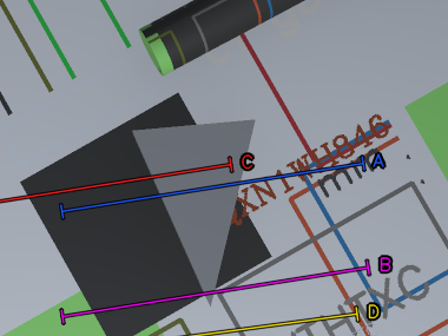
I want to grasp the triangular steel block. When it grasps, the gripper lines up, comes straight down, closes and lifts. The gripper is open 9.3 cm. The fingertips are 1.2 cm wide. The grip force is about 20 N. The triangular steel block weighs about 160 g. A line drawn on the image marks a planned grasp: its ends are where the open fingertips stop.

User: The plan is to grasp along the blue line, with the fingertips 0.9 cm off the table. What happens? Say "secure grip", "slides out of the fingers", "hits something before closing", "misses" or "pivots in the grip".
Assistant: secure grip
